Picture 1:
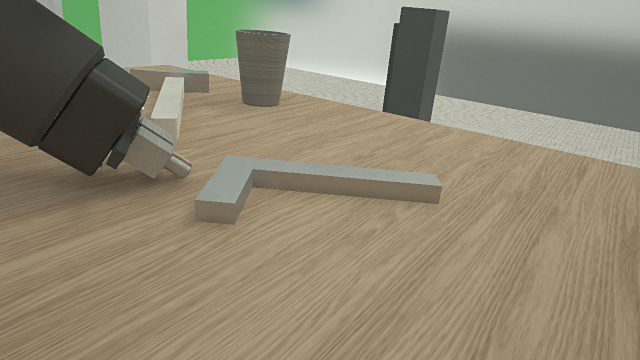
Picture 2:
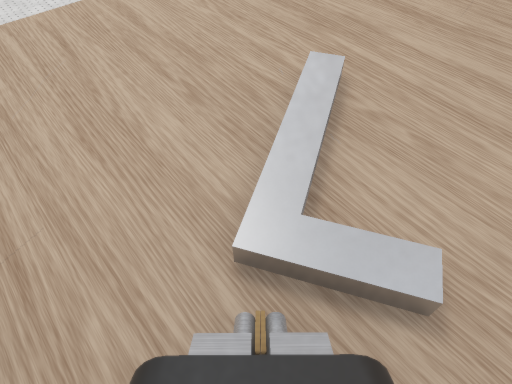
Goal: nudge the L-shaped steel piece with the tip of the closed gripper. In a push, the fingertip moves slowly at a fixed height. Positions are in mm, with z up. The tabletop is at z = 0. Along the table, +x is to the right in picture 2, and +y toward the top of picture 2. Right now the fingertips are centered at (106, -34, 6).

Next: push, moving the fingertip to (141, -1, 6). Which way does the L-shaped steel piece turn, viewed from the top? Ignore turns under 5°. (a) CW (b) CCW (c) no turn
b
